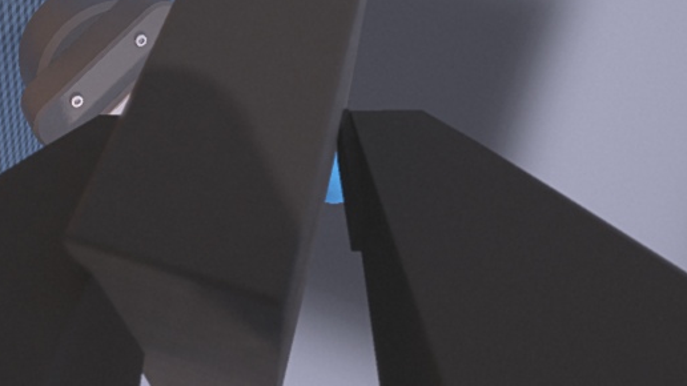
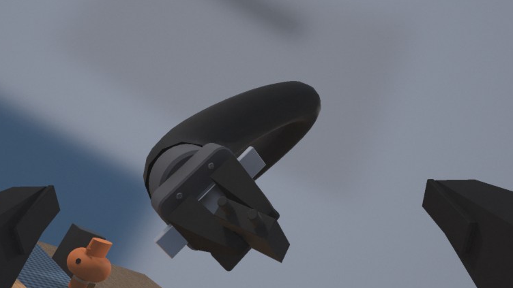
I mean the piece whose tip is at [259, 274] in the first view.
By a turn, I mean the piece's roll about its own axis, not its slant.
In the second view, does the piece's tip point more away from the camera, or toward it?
toward
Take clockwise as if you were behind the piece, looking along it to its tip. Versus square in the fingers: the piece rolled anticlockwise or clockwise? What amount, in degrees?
clockwise, 16 deg
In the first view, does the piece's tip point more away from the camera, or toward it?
away
